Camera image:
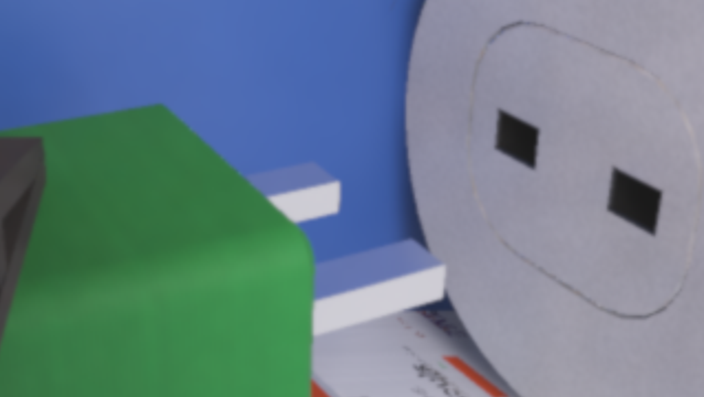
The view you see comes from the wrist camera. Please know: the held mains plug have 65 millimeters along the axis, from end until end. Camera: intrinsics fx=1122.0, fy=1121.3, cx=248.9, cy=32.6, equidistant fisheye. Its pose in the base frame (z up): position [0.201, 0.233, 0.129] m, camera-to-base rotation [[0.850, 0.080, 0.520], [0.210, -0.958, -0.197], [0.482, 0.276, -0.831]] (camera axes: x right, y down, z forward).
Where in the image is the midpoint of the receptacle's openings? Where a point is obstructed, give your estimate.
(572, 168)
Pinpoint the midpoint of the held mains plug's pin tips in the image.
(376, 223)
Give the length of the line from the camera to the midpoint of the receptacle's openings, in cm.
14.6 cm
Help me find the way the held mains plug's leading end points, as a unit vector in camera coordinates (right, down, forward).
[0.90, -0.14, 0.41]
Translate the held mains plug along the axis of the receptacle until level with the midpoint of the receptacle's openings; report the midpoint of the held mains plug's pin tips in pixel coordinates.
(570, 165)
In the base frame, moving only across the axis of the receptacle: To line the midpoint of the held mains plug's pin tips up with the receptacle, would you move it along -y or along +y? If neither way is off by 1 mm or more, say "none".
none
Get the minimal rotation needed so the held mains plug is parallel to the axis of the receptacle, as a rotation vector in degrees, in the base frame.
[-1, 3, 0]
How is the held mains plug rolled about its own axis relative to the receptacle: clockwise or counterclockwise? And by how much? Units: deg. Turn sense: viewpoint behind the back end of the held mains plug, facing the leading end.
0 deg
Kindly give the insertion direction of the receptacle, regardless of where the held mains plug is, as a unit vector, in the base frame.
[0.97, 0.24, 0.00]
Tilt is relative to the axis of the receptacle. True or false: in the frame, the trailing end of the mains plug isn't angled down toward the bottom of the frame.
True
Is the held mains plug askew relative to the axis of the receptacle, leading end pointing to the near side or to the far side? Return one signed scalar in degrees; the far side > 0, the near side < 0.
-3
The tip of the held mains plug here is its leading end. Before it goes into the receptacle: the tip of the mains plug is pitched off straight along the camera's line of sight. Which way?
Toward the lens
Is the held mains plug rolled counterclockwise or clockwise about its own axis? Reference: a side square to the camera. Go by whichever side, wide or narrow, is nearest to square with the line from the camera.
Clockwise
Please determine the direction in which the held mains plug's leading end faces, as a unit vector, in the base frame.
[0.97, 0.24, 0.05]
